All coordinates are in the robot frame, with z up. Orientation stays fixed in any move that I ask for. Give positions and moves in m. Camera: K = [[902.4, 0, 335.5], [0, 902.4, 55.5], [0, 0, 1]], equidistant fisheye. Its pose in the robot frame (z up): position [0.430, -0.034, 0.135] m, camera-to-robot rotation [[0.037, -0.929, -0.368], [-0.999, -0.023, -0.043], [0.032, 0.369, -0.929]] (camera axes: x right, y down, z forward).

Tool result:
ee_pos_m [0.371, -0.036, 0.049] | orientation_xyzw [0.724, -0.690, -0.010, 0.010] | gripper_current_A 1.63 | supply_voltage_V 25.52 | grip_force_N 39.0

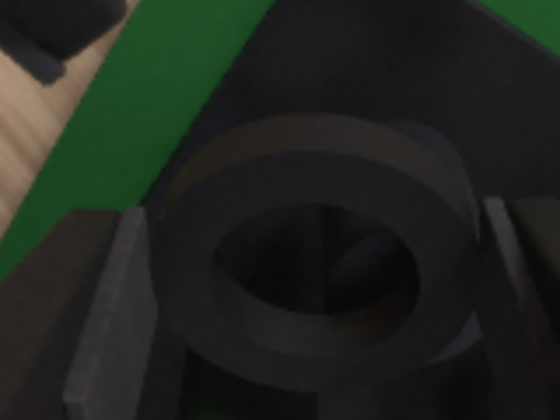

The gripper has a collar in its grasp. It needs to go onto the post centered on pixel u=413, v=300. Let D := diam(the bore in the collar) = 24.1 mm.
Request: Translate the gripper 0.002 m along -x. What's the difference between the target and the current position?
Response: [-0.002, 0.000, 0.000]
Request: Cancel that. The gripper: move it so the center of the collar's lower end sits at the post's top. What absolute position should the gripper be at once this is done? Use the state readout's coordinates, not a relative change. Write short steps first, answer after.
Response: Now at [0.371, -0.036, 0.049]
Move by [-0.010, -0.013, -0.003]
x: 0.371 - 0.010 = 0.361
y: -0.036 - 0.013 = -0.049
z: 0.049 - 0.003 = 0.046
Answer: [0.361, -0.049, 0.046]
